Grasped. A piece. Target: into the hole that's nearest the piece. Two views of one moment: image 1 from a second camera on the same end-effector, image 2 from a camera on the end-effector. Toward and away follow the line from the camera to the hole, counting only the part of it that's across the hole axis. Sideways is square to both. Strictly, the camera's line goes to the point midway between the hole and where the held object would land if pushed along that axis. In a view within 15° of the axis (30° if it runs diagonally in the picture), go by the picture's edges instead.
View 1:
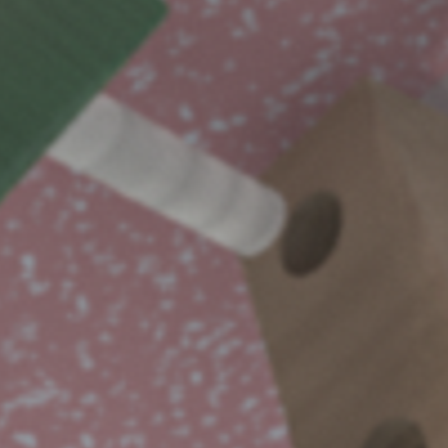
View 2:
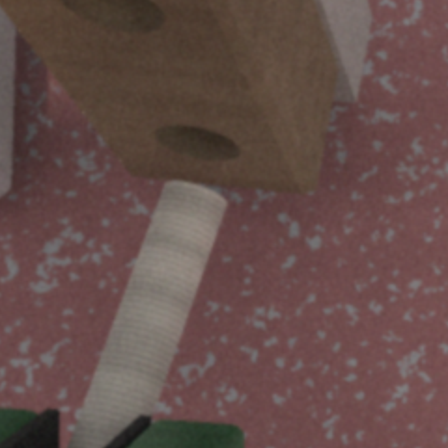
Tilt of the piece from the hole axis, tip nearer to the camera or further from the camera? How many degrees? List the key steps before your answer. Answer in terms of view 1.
Tip at [258, 222]
20 mm back along its center line: [98, 136]
If it were straight, that would be at [78, 154]
The difference has a component of 8.1 px nearer to the camera
At about 6.19 px/mm, that's 8.1 / 6.19 = 1.3 mm
Its back end leans asin(1.3 / 20) = 4° that way, so its tip points further from the camera
Final answer: 4 deg further
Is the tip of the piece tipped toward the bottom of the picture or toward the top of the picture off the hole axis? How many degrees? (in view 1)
6 deg down
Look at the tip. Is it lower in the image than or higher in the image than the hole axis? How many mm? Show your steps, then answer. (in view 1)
Tip at [258, 222], hole at [311, 232]
Gap along the axis ≈ 5.8 mm
Pushed straight in, it lands at [304, 240]
Its miss has a component of 9.3 px toward the bottom of the picture
Scale that way ≈ 10.83 px/mm
Offset = 9.3 / 10.83 = 0.9 mm
Final answer: 0.9 mm lower
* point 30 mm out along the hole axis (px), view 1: [43, 130]
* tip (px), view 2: [196, 194]
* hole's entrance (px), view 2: [197, 143]
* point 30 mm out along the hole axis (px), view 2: [135, 418]
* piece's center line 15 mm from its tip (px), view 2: [148, 328]
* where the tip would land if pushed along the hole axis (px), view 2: [207, 144]
